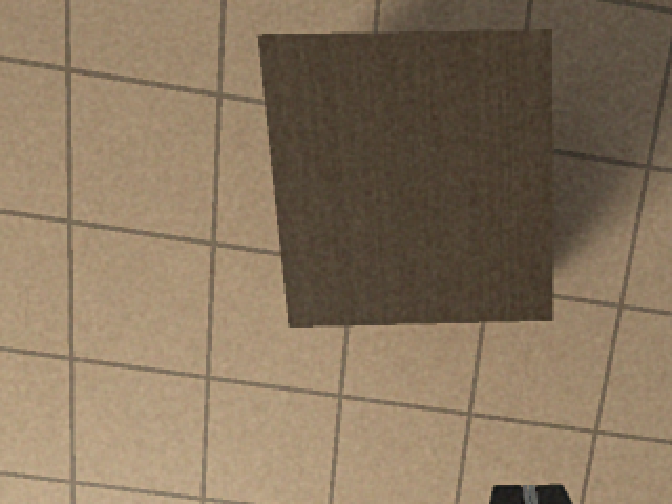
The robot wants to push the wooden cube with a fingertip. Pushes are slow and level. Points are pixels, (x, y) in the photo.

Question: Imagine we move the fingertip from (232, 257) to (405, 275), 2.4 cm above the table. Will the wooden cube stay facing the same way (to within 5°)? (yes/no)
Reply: no
